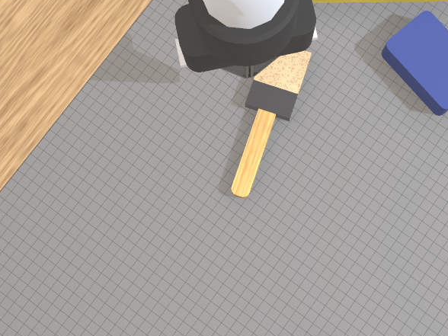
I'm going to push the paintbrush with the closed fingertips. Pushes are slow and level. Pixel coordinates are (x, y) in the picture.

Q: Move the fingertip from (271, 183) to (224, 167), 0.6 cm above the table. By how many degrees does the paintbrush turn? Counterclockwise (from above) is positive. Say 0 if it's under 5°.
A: -22
